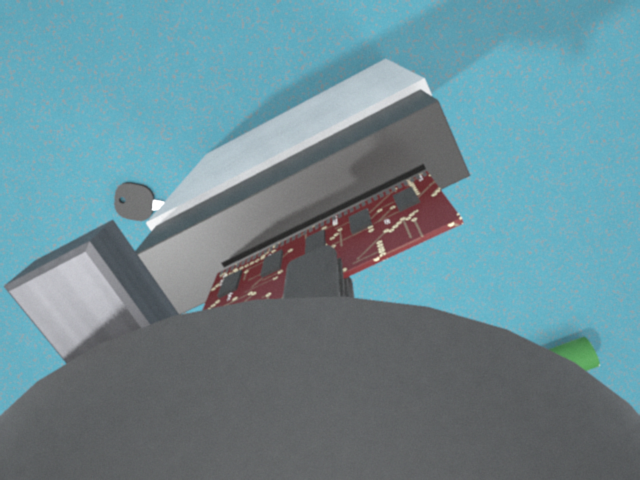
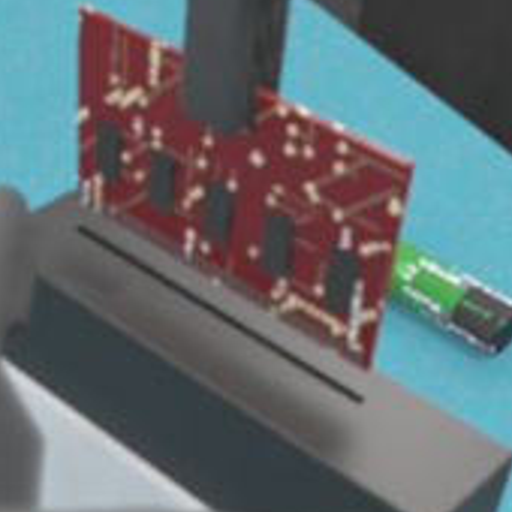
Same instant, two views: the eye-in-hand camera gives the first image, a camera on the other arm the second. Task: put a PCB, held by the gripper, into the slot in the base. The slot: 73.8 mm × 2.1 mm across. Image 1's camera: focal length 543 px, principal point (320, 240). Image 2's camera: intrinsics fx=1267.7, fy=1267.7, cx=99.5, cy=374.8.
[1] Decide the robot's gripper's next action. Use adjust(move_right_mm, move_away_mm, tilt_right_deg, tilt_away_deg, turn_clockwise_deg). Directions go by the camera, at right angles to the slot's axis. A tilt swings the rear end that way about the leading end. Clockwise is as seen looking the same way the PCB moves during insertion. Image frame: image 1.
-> adjust(0.1, -0.1, 0, 0, 0)
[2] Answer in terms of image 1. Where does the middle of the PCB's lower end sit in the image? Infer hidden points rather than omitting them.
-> (319, 225)
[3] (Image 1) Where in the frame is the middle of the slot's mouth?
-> (320, 217)
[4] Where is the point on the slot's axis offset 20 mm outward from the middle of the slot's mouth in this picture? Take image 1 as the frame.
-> (320, 240)
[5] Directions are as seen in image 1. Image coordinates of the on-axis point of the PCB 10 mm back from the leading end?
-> (319, 237)
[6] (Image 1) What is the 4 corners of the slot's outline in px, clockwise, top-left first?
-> (223, 261), (420, 164), (423, 170), (226, 266)
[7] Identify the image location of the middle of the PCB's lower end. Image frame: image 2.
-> (212, 277)
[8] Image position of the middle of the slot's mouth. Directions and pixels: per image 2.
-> (209, 307)
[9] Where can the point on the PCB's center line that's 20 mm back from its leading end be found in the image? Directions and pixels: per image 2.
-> (221, 189)
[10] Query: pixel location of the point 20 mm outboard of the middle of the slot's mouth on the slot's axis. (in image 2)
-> (217, 223)
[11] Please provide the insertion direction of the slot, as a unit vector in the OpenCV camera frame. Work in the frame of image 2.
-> [-0.02, 0.74, 0.67]
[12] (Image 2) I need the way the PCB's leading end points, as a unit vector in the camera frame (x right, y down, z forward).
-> [-0.02, 0.74, 0.67]
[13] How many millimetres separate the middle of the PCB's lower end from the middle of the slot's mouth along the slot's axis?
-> 7.4 mm
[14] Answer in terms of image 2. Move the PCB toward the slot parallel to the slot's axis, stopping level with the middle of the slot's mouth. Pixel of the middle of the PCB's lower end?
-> (209, 308)
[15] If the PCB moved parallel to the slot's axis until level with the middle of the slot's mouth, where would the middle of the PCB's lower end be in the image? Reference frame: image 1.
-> (319, 217)
